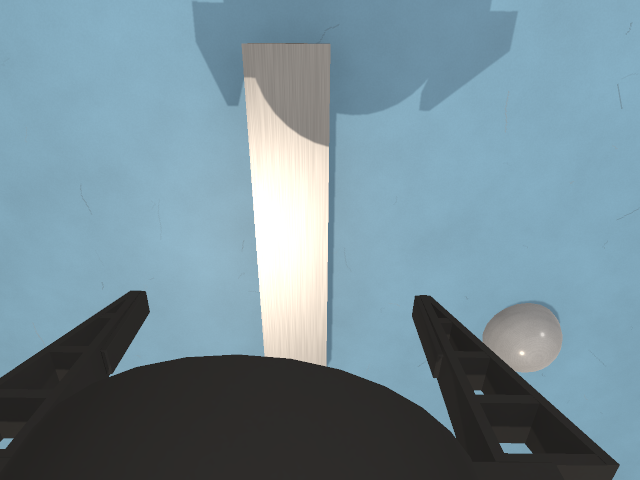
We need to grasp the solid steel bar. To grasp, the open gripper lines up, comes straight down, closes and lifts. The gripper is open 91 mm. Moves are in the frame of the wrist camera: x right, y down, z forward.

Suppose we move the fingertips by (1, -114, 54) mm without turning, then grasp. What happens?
It swings in the fingers, since they grip too far from its center of mass.

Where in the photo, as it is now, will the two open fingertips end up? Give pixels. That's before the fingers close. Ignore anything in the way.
(197, 43) and (388, 48)

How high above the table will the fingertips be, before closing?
12 mm

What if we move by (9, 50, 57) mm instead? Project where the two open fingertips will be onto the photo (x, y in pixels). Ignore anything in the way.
(216, 388) and (405, 390)

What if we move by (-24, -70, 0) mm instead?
(79, 97) and (344, 103)
